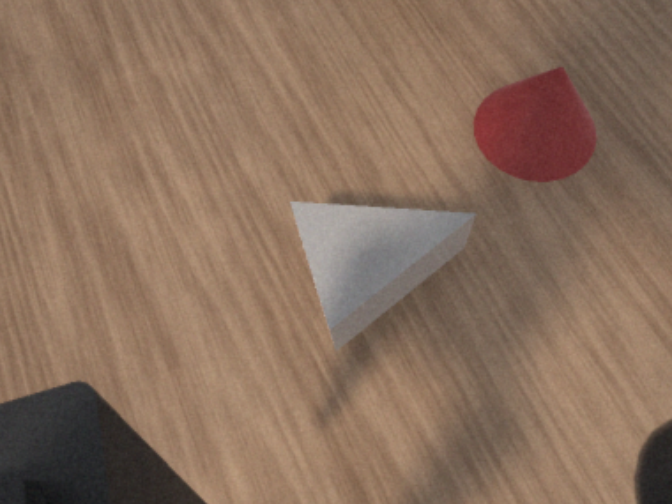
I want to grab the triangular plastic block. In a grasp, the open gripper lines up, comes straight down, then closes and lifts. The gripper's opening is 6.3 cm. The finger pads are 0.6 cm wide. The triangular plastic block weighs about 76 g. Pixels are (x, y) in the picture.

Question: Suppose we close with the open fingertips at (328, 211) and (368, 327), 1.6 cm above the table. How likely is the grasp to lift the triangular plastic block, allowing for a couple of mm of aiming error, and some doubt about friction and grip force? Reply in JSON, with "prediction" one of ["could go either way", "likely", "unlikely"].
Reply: {"prediction": "likely"}
